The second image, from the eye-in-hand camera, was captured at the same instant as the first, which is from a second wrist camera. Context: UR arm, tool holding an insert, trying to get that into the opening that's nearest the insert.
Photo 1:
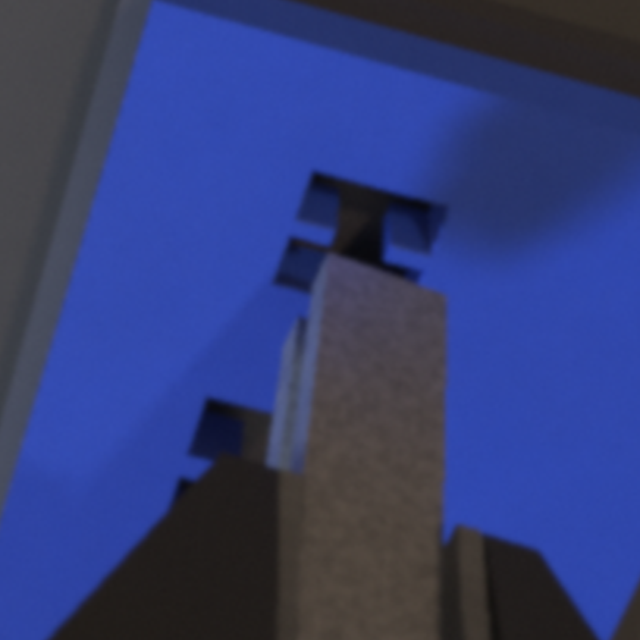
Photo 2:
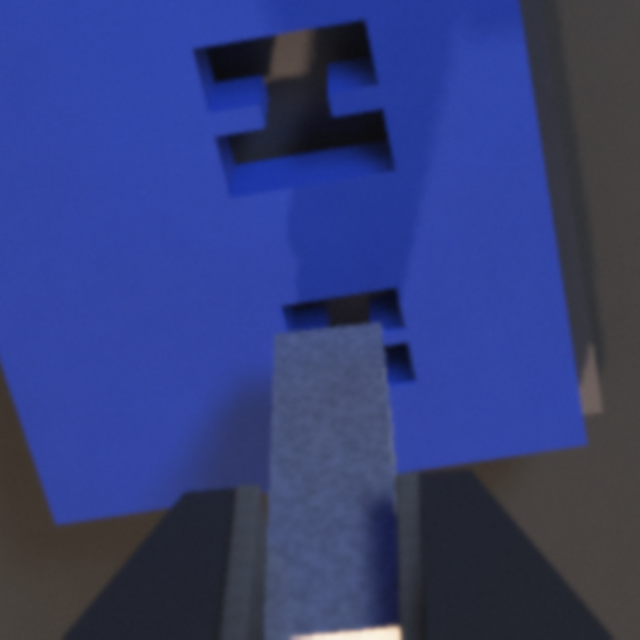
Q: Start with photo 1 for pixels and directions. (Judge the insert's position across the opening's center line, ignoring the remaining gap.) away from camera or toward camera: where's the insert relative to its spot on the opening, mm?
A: away from camera, 2.4 mm
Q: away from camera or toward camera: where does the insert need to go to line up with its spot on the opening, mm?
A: toward camera, 2.4 mm
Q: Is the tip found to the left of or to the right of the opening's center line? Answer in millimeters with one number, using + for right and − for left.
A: +0.5
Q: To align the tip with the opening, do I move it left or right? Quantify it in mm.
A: Left, 0.5 mm
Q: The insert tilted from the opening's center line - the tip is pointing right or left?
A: Right
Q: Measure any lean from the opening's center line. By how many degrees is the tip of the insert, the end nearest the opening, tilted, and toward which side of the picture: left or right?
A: 2° to the right
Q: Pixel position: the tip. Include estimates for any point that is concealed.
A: [364, 321]
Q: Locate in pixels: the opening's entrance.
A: [360, 246]
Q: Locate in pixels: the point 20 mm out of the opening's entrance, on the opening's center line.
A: [356, 406]
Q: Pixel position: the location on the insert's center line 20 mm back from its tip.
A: [349, 503]
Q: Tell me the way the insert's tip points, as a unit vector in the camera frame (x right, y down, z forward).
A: [0.05, -0.44, 0.90]
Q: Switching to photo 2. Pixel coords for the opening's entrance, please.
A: [349, 345]
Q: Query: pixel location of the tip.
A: [333, 372]
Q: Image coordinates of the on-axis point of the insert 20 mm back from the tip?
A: [337, 515]
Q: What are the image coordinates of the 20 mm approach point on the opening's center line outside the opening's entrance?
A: [349, 483]
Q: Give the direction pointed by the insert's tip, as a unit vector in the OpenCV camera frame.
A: [-0.04, -0.37, 0.93]
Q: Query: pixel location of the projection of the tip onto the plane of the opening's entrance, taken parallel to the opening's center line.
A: [334, 329]
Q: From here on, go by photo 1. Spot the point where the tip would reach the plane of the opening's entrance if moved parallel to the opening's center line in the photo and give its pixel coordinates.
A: [365, 270]
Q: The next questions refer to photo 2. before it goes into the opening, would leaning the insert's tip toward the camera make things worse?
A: no
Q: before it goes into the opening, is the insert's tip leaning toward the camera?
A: no
